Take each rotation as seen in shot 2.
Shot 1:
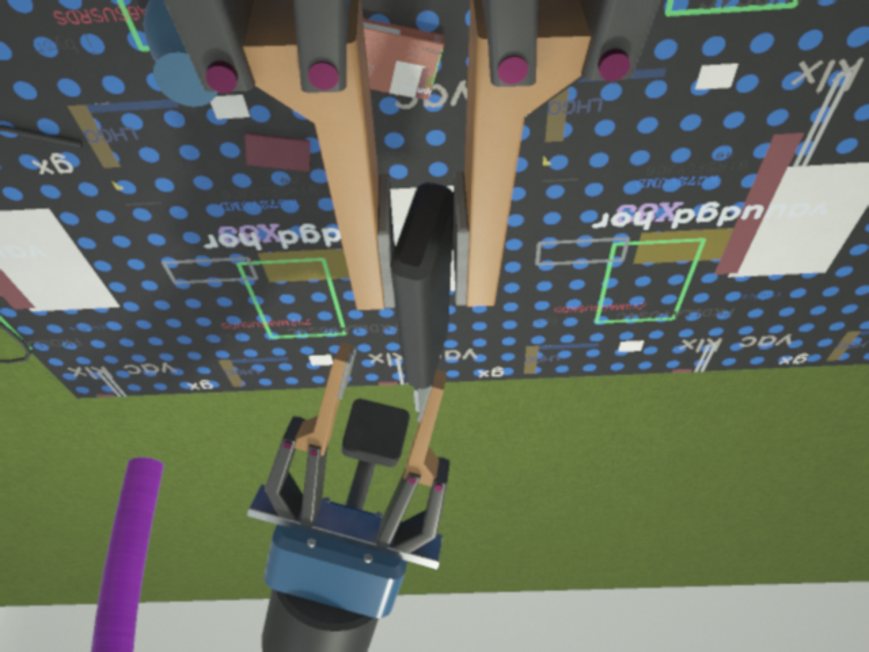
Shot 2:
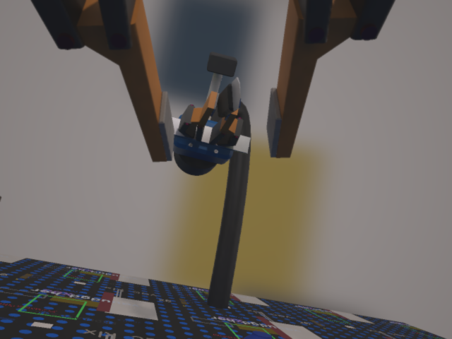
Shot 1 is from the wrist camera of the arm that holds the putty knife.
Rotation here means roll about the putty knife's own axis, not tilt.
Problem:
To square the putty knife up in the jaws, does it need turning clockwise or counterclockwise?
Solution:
clockwise
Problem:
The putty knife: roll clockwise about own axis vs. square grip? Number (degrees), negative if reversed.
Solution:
-18
